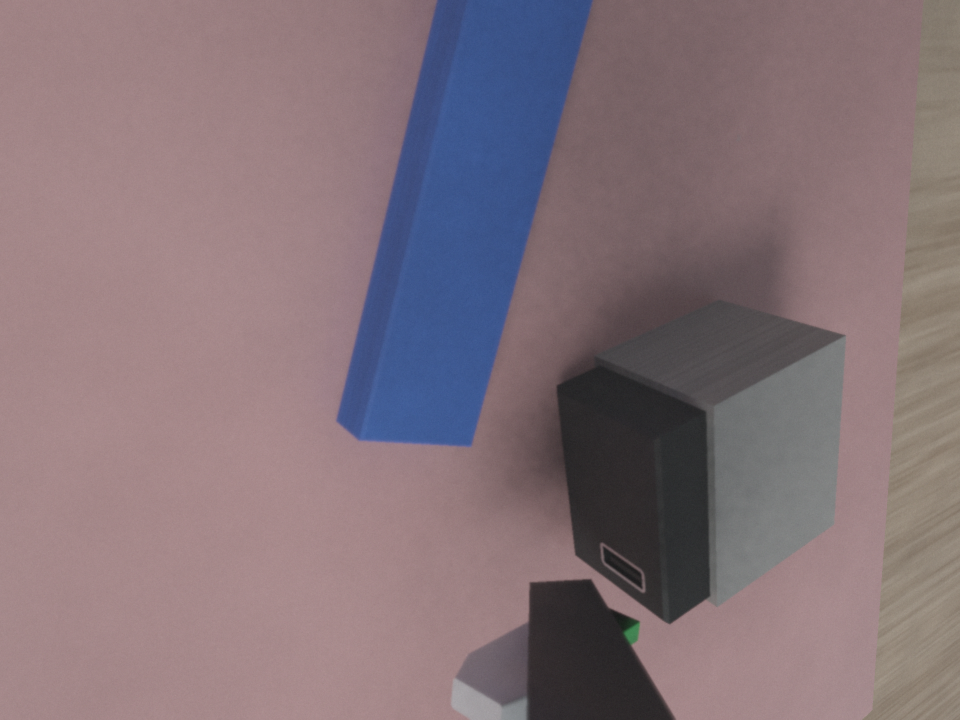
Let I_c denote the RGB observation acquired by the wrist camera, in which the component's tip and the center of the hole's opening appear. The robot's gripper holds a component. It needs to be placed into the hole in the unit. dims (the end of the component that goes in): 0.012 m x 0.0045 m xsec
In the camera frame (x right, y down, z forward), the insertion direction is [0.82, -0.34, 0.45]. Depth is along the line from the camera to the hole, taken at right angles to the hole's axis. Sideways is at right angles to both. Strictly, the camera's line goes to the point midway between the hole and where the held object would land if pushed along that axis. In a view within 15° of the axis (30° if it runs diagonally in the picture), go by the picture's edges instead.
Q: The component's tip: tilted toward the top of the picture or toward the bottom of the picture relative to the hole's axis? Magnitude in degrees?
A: Down, 1 degree

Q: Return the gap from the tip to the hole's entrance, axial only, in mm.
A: 9.1 mm

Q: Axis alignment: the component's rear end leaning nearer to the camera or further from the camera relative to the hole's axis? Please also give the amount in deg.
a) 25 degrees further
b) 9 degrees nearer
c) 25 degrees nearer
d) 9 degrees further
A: c

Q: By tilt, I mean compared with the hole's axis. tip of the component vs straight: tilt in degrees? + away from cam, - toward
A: +25°

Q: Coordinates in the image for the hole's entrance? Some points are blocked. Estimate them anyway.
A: (622, 567)

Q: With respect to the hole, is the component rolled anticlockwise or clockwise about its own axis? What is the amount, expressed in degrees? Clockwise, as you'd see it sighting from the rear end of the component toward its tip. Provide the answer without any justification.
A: Anticlockwise, 3 degrees

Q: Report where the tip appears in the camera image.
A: (614, 619)

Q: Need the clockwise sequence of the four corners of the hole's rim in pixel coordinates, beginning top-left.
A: (602, 544), (641, 572), (643, 590), (604, 562)

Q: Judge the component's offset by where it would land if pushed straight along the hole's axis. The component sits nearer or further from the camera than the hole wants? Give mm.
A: Nearer, 1.2 mm.

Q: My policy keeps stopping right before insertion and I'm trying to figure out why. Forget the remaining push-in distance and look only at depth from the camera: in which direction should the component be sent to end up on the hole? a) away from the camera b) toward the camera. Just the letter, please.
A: a
